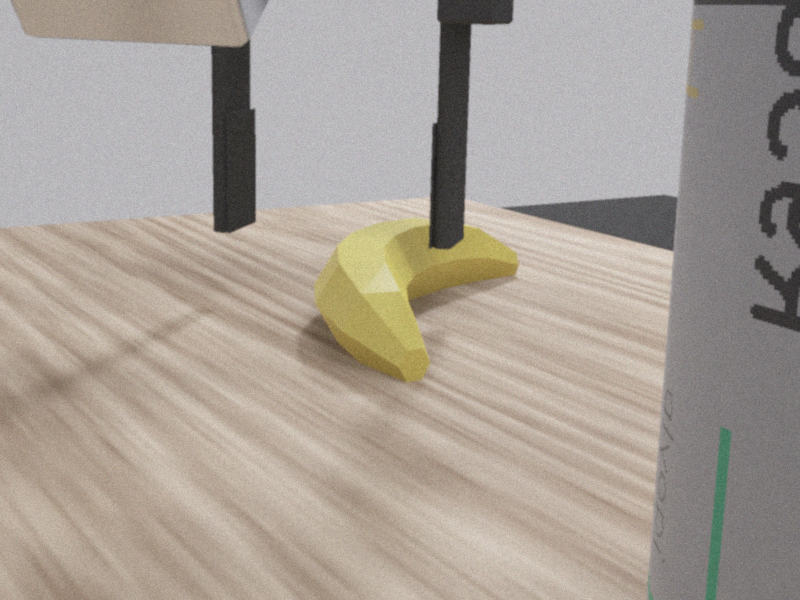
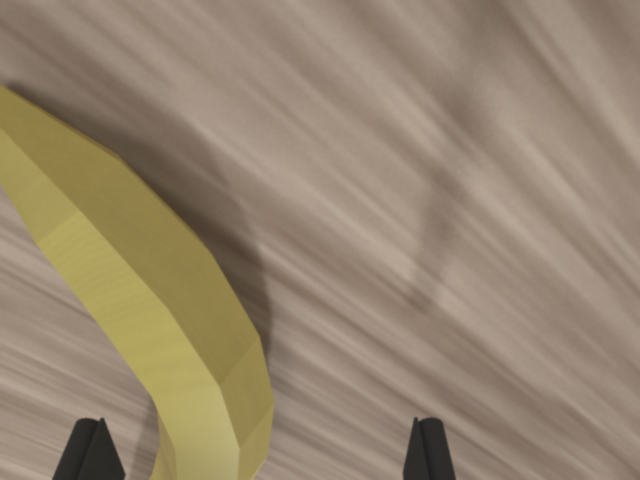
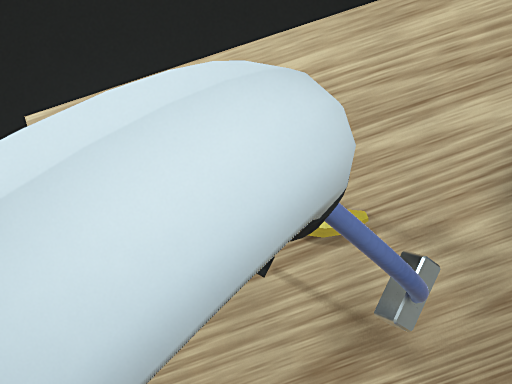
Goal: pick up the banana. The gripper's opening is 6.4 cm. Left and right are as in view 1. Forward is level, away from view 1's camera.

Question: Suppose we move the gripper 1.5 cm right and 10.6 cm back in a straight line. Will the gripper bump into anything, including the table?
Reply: No.
